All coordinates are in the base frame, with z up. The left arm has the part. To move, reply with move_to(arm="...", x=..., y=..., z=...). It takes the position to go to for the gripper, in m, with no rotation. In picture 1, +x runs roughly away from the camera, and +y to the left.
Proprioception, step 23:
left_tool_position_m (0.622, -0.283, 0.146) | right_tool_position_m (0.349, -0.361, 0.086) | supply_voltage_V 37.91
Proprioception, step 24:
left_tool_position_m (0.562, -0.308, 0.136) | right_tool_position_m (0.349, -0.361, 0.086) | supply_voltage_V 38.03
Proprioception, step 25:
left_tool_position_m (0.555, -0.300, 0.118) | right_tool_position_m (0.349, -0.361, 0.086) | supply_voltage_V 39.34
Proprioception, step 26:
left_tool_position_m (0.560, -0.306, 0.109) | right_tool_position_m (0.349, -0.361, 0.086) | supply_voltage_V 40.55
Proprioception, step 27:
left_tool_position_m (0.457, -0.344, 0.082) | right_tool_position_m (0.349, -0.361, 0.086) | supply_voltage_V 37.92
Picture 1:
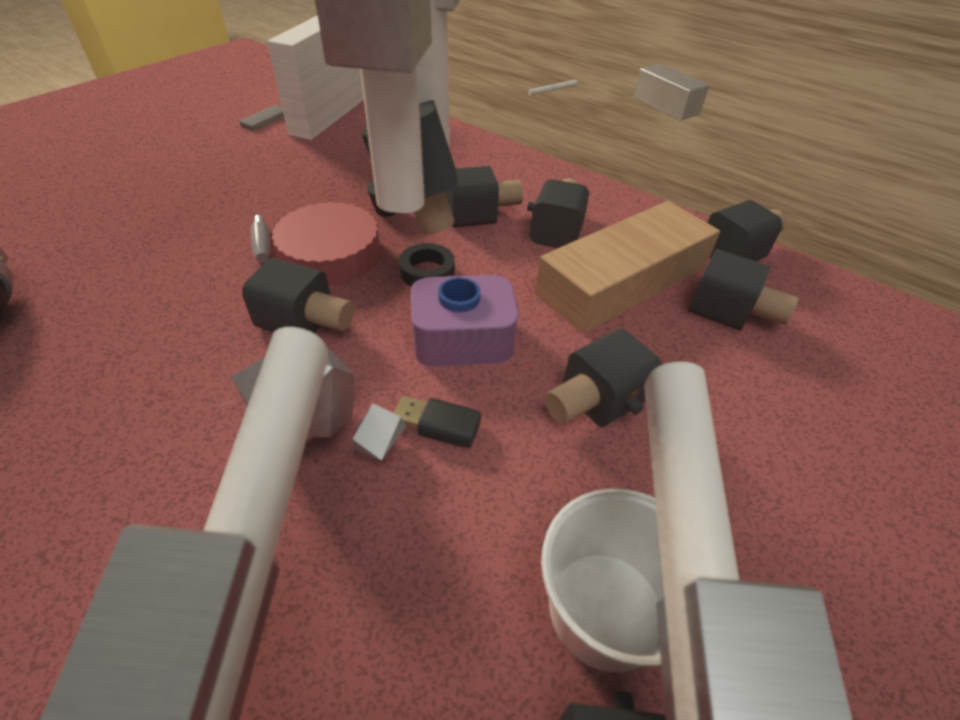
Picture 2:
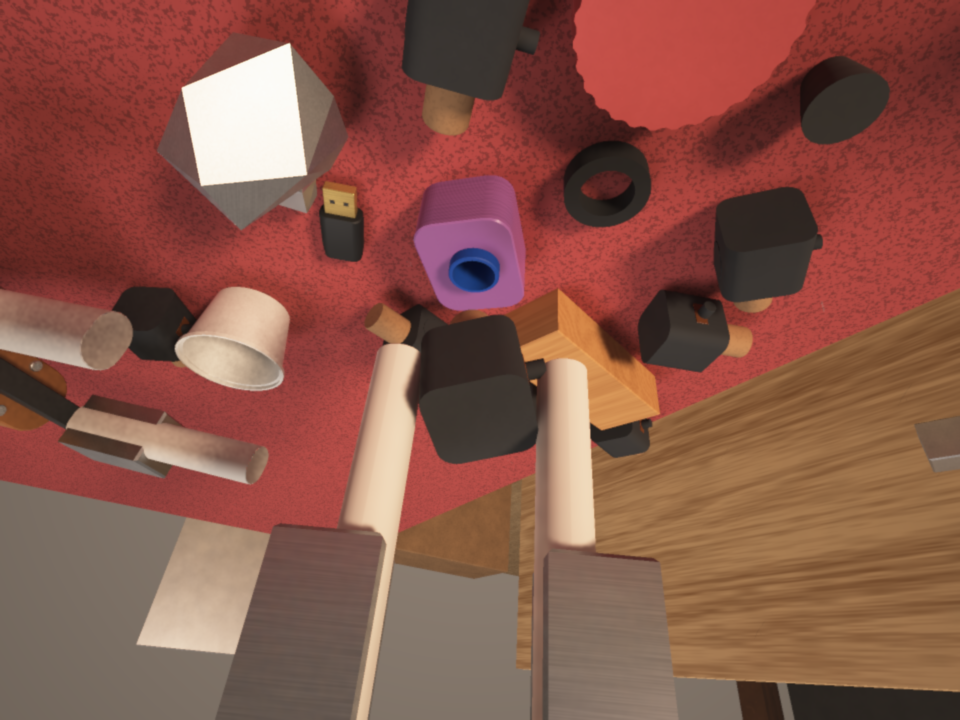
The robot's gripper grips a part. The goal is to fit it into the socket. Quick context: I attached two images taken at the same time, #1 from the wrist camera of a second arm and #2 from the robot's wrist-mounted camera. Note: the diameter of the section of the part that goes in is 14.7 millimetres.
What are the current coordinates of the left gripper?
(0.457, -0.344, 0.082)
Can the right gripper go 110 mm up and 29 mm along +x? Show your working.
Now at (0.349, -0.361, 0.086)
Move by (0.029, 0.000, 0.110)
x: 0.349 + 0.029 = 0.378
y: -0.361 + 0.000 = -0.361
z: 0.086 + 0.110 = 0.196
Answer: move_to(arm="right", x=0.378, y=-0.361, z=0.196)
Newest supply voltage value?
37.92 V
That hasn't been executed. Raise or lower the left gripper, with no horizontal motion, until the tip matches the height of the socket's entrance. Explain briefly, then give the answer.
Now at (0.457, -0.344, 0.082)
Move by (0.000, 0.000, -0.032)
x: 0.457 + 0.000 = 0.457
y: -0.344 + 0.000 = -0.344
z: 0.082 - 0.032 = 0.050
Answer: move_to(arm="left", x=0.457, y=-0.344, z=0.050)
